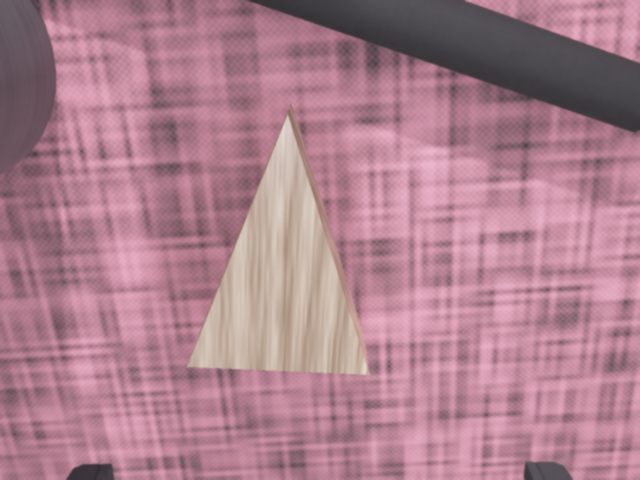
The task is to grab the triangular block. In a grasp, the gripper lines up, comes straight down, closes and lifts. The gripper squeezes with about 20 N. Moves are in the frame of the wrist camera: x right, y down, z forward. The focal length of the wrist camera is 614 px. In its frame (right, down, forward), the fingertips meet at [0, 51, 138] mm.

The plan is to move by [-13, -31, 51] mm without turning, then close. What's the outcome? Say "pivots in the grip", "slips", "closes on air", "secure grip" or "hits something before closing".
closes on air

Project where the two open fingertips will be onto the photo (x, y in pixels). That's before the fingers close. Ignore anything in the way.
[128, 305] and [427, 304]

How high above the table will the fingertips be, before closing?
32 mm

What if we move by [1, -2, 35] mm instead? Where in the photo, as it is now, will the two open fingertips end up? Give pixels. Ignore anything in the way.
[160, 416] and [486, 415]
